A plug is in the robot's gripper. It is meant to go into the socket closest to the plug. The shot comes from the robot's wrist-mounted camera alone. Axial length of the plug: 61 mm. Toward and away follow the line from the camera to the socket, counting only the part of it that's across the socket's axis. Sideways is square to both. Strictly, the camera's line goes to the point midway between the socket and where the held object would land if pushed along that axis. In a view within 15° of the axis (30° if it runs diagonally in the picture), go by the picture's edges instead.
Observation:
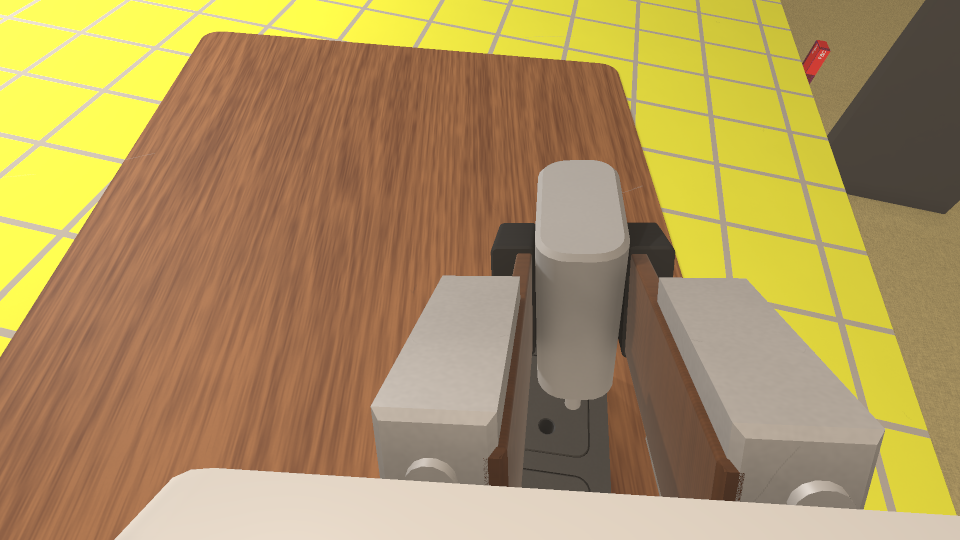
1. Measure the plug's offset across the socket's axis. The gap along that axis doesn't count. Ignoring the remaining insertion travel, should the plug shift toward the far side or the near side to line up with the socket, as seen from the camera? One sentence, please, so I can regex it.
It should shift toward the far side.

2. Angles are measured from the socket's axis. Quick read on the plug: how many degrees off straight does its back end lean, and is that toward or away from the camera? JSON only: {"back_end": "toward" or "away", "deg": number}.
{"back_end": "away", "deg": 5}

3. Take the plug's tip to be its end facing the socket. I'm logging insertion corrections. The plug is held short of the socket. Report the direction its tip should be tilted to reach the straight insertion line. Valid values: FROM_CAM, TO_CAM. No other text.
FROM_CAM

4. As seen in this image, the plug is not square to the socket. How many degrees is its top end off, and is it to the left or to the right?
14 degrees, to the left

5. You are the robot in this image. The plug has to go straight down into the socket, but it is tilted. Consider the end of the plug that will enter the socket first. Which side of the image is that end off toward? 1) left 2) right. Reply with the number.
2
